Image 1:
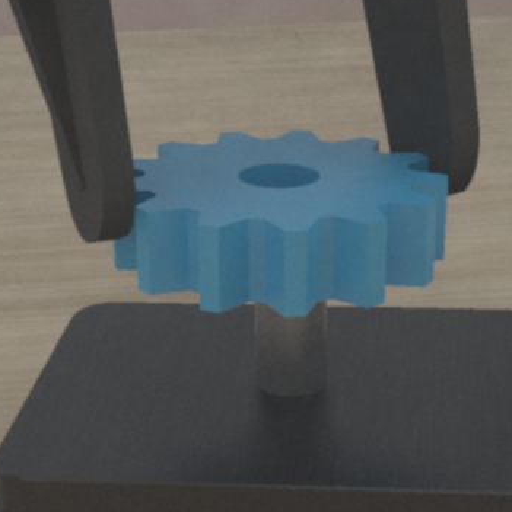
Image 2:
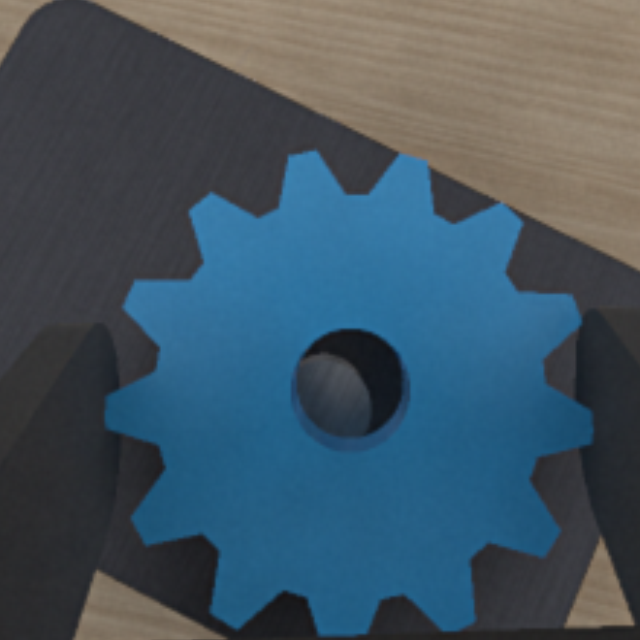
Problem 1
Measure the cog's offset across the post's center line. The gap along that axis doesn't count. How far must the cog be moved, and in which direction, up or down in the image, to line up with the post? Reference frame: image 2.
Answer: 3.6 mm down
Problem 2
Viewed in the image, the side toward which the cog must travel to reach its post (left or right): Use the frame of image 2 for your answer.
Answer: Left
